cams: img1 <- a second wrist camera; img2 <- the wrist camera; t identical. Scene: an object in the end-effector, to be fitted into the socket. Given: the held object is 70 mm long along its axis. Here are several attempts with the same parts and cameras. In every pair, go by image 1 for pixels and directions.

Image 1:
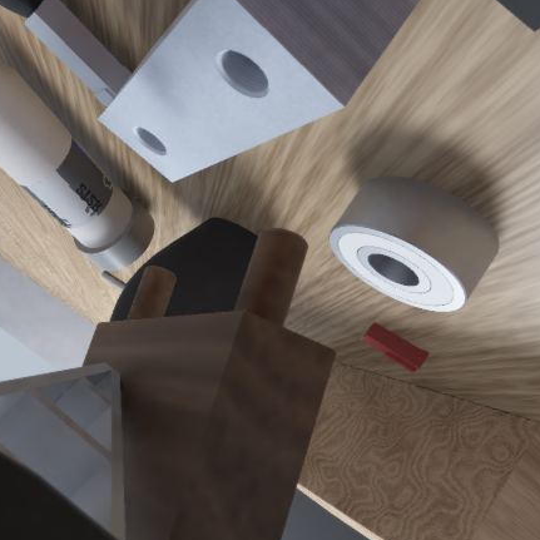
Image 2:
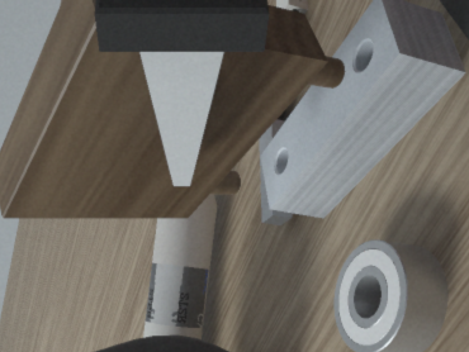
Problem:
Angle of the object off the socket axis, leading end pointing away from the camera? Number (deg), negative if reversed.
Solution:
+4
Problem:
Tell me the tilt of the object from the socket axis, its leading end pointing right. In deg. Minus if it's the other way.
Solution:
-16
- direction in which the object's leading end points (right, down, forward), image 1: [0.33, -0.93, 0.16]

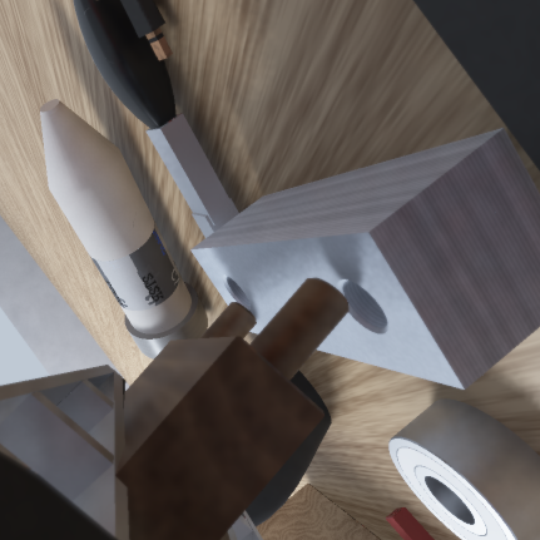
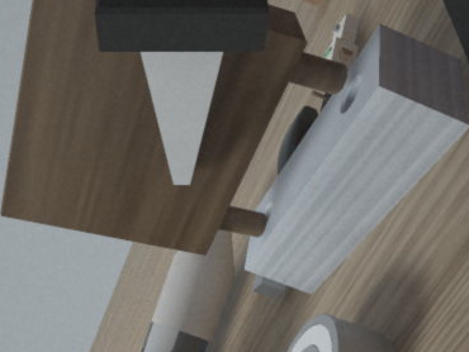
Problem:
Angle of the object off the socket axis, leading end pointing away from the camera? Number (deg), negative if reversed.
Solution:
-4
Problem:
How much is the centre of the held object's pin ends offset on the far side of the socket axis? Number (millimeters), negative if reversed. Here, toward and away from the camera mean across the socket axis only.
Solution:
0.0
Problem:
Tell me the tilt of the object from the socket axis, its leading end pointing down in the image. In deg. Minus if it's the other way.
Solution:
-11
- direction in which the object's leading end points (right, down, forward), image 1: [0.67, -0.74, 0.08]
